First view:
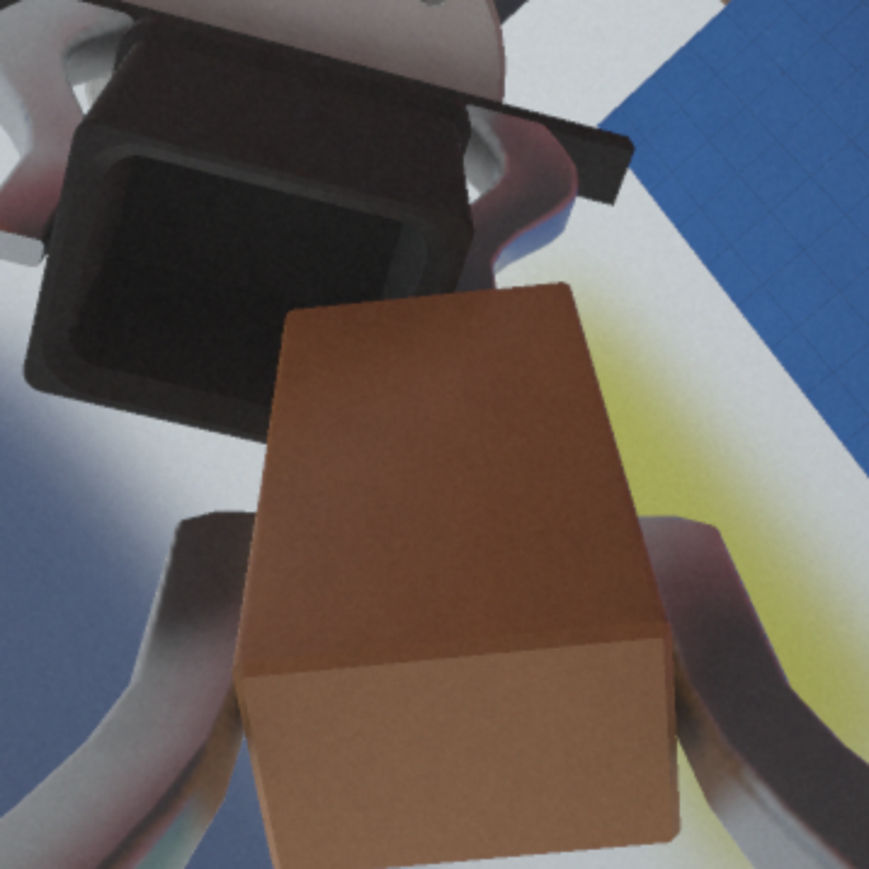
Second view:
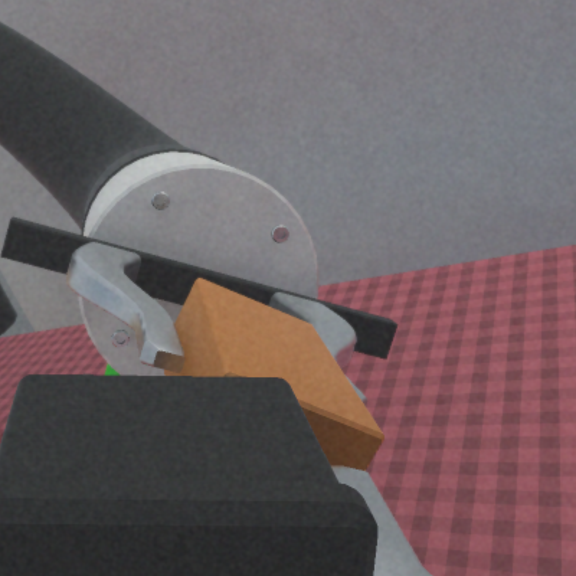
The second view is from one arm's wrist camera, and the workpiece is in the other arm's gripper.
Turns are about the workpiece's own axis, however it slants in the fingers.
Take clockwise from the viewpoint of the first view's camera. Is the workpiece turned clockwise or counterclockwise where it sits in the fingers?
Counterclockwise
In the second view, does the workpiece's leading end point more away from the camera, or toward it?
Toward
